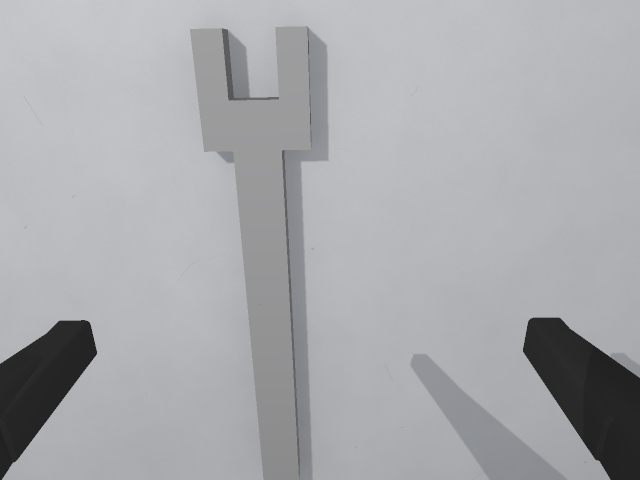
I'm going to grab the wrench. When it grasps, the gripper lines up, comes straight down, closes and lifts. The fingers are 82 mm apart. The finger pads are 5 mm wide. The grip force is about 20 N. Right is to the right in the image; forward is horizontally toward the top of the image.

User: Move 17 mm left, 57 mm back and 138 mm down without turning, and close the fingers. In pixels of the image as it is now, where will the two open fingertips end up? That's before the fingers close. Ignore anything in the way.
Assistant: (205, 277) and (364, 276)

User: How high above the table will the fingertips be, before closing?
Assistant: 5 mm

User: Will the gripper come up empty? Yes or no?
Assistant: No

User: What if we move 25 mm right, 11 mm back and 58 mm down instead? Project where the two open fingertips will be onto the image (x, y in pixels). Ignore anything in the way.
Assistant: (263, 263) and (522, 261)
